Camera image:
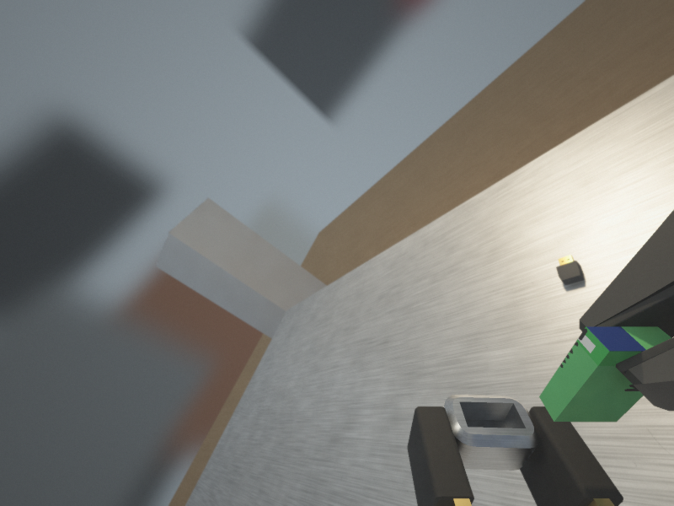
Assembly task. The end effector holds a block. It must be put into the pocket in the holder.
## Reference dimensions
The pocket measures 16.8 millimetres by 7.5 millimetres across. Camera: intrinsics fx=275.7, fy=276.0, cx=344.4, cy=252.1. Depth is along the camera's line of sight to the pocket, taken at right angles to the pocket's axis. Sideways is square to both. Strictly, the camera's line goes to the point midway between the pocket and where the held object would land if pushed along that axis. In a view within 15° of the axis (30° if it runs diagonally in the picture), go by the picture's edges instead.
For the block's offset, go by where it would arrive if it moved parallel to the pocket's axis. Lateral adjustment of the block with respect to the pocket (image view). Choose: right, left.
Left
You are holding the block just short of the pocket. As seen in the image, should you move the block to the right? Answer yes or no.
No
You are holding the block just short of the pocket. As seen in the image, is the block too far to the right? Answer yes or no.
Yes
